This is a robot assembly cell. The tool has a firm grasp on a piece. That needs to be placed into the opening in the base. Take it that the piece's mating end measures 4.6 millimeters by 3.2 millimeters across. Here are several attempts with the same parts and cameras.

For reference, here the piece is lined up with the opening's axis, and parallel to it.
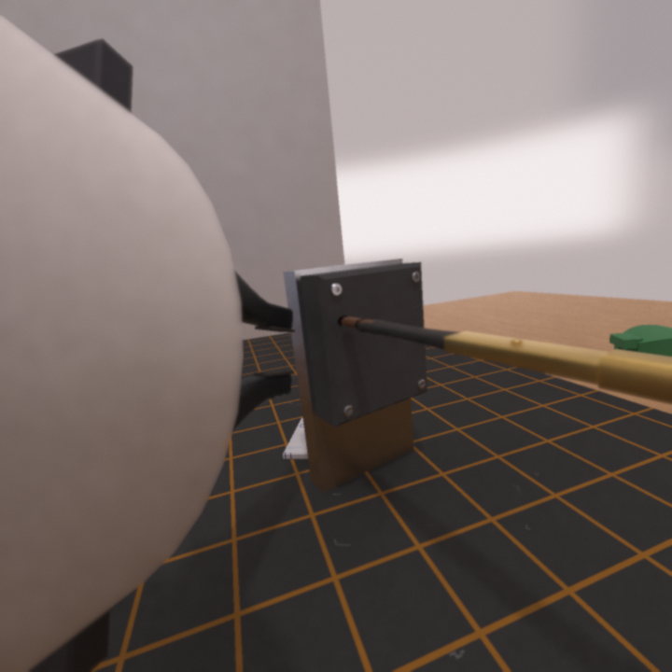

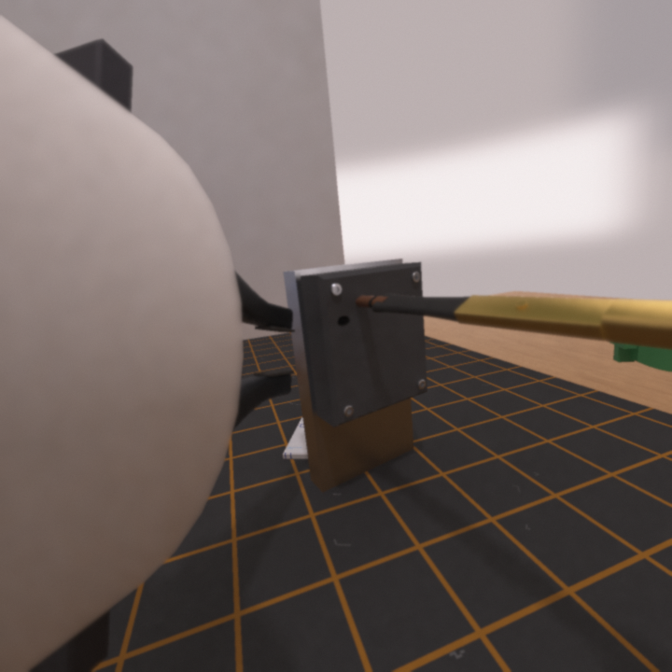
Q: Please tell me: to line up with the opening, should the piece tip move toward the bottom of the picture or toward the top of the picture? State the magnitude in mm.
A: 7.8 mm down
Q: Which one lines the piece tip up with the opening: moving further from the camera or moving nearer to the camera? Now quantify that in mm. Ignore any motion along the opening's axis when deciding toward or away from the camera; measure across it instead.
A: 5.7 mm nearer
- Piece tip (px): [360, 301]
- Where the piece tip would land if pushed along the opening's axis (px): [360, 301]

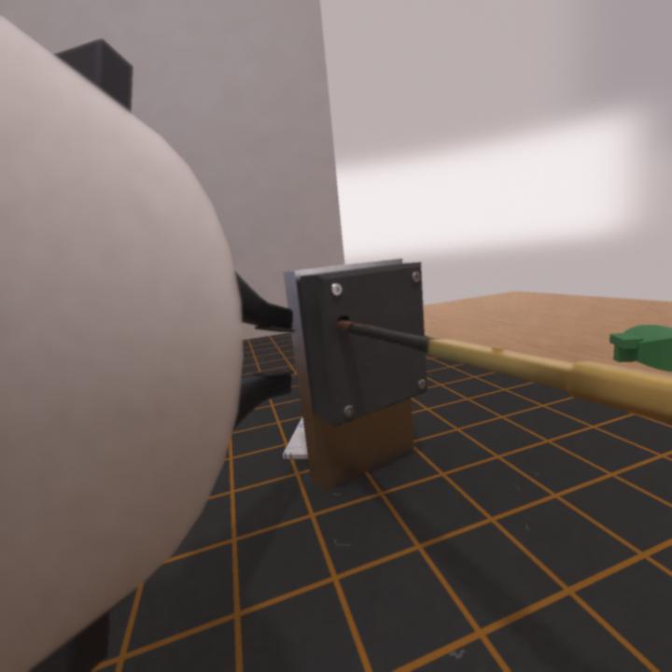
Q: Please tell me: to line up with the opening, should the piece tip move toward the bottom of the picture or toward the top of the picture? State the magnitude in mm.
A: 1.5 mm up
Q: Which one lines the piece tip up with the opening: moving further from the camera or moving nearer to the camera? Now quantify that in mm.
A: 0.5 mm further
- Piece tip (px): [342, 325]
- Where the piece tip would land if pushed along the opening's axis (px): [341, 325]

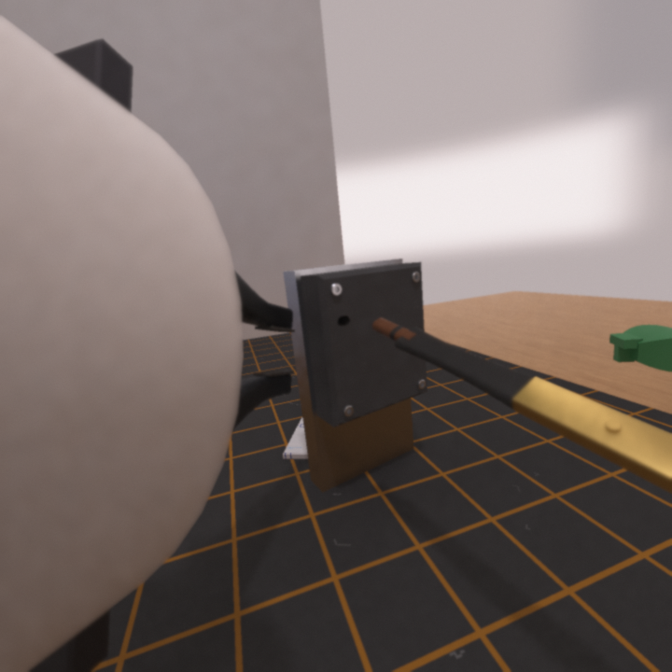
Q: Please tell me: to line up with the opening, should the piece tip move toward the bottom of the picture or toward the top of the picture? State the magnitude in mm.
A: 1.0 mm down
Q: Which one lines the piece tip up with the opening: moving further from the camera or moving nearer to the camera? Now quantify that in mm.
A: 0.6 mm further
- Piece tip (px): [377, 324]
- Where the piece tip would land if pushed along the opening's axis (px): [342, 318]

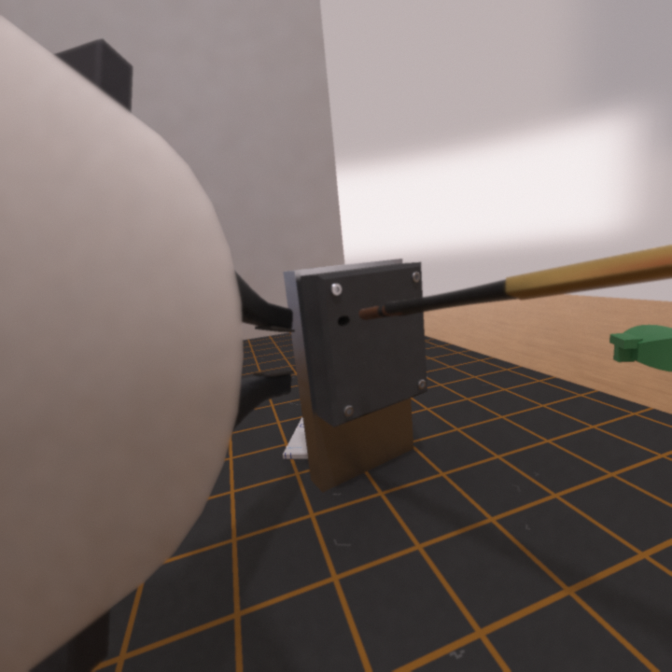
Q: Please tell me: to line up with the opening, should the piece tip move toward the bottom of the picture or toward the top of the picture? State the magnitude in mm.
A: 3.2 mm down
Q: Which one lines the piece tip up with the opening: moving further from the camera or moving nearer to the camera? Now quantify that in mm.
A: 1.0 mm further
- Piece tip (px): [363, 314]
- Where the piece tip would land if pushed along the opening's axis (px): [342, 311]

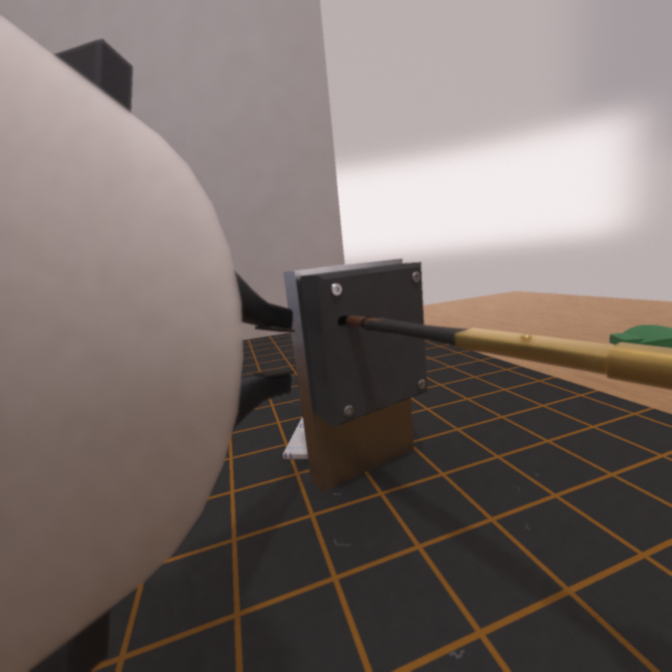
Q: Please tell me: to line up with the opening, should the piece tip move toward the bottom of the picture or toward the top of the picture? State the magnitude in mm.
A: 0.7 mm down
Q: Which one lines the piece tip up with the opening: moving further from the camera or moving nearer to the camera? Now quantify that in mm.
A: 2.9 mm nearer
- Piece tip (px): [351, 320]
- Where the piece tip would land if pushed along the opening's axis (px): [350, 320]

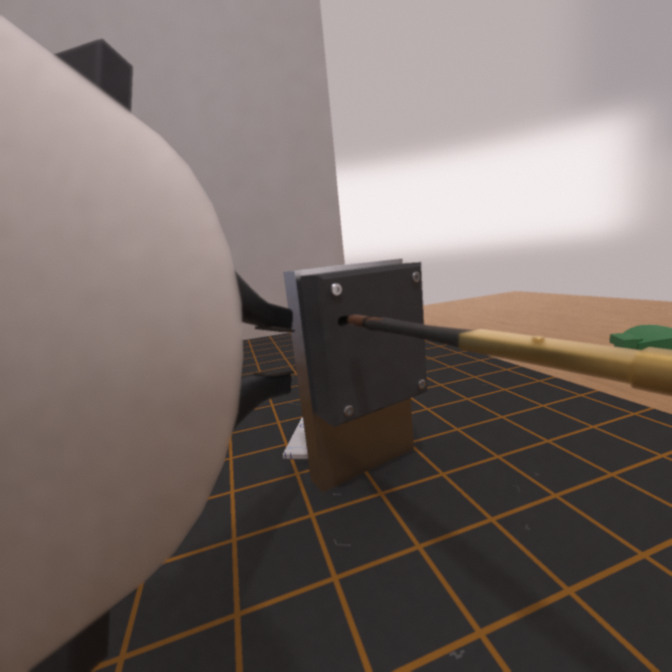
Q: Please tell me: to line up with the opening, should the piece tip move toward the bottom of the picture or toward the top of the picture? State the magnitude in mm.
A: 1.1 mm down
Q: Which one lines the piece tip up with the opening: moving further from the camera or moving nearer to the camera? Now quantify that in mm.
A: 0.3 mm further
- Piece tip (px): [353, 319]
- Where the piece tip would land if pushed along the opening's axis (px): [343, 318]
